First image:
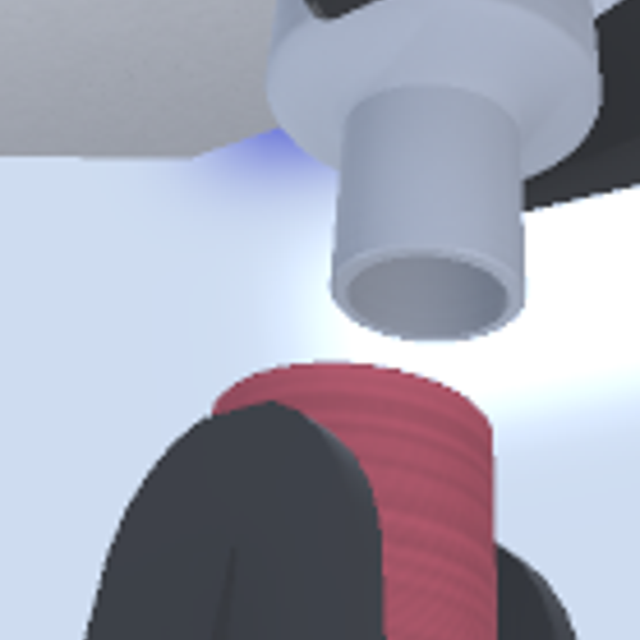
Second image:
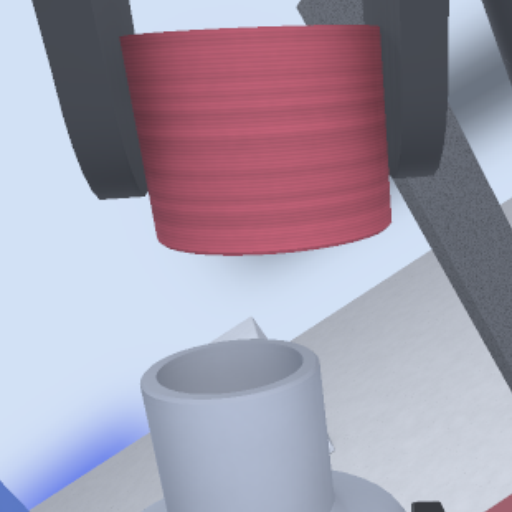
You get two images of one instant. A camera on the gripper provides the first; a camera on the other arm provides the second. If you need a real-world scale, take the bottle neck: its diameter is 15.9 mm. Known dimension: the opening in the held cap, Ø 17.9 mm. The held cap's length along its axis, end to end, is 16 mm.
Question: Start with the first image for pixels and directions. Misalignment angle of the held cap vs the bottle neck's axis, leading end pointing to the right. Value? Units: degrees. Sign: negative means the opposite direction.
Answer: 0

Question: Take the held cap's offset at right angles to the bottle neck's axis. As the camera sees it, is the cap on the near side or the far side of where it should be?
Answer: the near side

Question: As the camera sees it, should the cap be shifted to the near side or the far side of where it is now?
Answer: the far side

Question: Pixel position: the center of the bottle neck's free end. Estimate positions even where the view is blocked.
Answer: (427, 298)

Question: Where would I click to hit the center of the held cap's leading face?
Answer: (351, 425)

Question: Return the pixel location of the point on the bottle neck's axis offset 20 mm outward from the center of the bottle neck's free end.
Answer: (421, 586)

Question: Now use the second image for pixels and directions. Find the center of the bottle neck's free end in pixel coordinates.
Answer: (231, 366)

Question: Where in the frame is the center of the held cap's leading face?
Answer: (277, 229)

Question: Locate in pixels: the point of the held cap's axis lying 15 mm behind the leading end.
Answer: (254, 41)

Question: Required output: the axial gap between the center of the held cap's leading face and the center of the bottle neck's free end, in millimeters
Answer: 11.3 mm

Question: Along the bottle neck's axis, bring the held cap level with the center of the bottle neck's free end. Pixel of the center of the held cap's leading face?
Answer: (292, 350)

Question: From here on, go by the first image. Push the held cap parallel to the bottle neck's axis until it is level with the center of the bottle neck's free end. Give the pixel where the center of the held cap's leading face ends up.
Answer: (361, 274)
